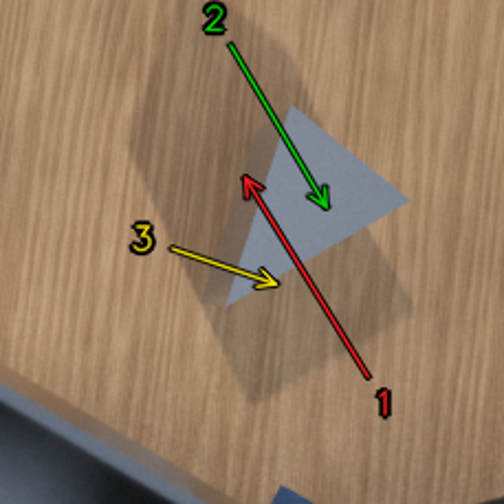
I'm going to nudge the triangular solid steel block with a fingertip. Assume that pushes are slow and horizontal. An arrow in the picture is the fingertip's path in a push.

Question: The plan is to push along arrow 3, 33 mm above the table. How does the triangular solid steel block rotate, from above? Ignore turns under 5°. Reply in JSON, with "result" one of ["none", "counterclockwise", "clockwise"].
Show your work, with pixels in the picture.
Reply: The push goes from (171, 248) to (275, 284).
In the picture, it goes mostly right.
The center of mass is at (289, 209). Projected to the push's height, it's at (302, 205).
The push's line passes below the center of mass.
Pushing right, below the center of mass, turns it counterclockwise.
Answer: {"result": "counterclockwise"}
